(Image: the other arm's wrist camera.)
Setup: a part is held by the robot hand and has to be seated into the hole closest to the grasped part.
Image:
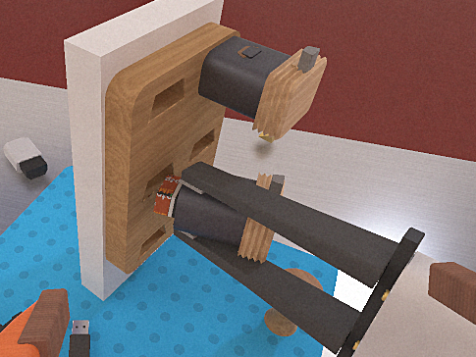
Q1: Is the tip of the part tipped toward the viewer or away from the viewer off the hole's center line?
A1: Toward
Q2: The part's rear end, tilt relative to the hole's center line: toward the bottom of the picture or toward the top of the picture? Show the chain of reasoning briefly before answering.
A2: Tip at [161, 190]
30 mm back along its center line: [209, 203]
If it were straight, that would be at [202, 215]
The difference has a component of 13.8 px toward the top of the picture
At about 1.71 px/mm, that's 13.8 / 1.71 = 8.1 mm
Its rear end leans asin(8.1 / 30) = 16° that way, so its tip points toward the bottom of the picture
So: Up
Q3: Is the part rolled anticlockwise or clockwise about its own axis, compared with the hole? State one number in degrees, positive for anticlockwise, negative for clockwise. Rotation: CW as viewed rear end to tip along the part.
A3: -8
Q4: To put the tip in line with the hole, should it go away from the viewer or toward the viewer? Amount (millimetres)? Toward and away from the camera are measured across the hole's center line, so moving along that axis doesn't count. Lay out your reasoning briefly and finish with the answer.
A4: Tip at [161, 190], hole at [159, 180]
Gap along the axis ≈ 7.0 mm
Pushed straight in, it lands at [152, 185]
Its miss has a component of 3.6 px toward the viewer
Scale that way ≈ 0.66 px/mm
Offset = 3.6 / 0.66 = 5.5 mm
So: Away, 5.5 mm
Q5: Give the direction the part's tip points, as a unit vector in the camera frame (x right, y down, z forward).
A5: [-0.94, -0.25, 0.25]
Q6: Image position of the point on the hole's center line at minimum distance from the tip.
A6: [168, 185]
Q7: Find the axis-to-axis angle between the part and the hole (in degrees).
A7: 19 degrees
